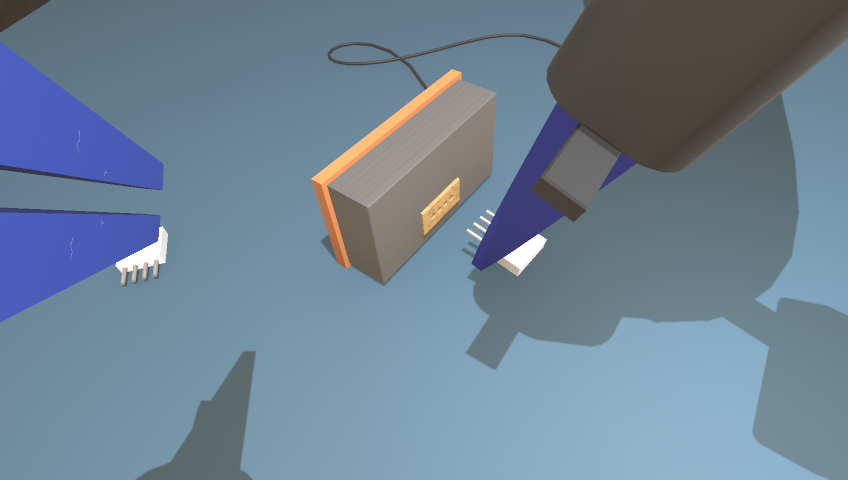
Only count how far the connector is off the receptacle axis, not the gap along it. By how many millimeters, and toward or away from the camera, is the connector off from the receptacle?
1.8 mm toward the camera.
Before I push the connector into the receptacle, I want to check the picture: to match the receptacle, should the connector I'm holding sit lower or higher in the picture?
lower
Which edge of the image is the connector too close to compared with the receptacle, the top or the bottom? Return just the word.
top
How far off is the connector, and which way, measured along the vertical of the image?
1.5 mm toward the top
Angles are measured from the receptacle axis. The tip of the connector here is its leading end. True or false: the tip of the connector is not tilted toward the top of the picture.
False
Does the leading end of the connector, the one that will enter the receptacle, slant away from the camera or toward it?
toward
